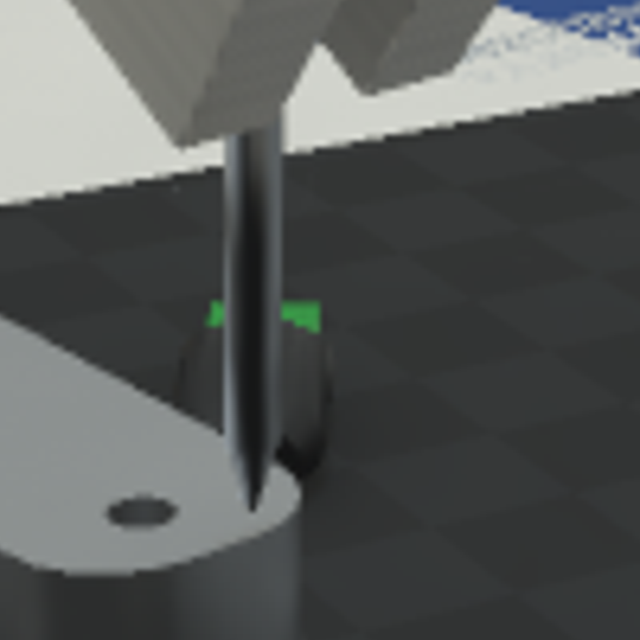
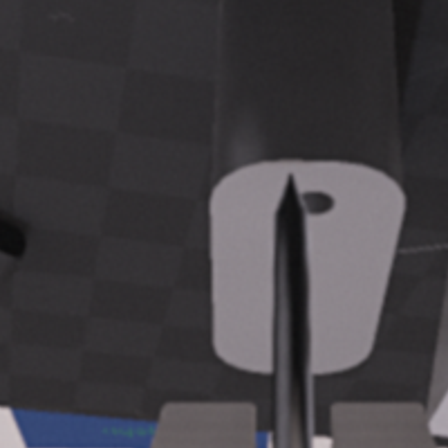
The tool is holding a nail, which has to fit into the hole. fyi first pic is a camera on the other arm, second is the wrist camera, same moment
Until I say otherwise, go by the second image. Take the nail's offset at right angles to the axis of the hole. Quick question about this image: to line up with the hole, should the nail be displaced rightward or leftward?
It should be displaced rightward.
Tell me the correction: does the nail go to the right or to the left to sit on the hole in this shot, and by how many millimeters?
To the right, 2.8 millimeters
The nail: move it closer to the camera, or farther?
Farther
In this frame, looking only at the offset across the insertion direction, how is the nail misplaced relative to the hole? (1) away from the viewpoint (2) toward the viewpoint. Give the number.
2
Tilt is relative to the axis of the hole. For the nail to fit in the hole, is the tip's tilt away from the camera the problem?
Yes
